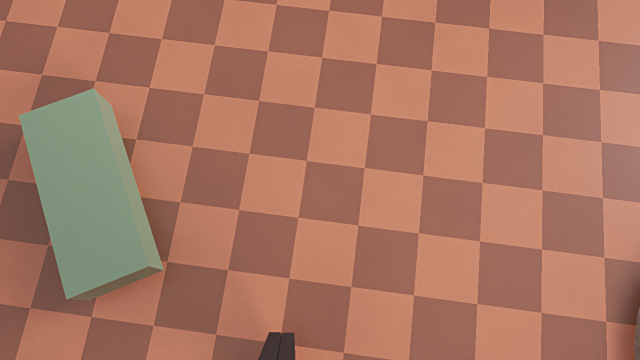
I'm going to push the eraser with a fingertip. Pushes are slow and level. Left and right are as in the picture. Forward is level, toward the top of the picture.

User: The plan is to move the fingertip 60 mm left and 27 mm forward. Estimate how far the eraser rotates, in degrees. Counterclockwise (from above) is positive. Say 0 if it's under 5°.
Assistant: -27

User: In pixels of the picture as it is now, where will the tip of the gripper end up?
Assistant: [59, 246]

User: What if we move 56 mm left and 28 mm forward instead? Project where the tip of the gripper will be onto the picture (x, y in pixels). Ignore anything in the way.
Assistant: [75, 243]
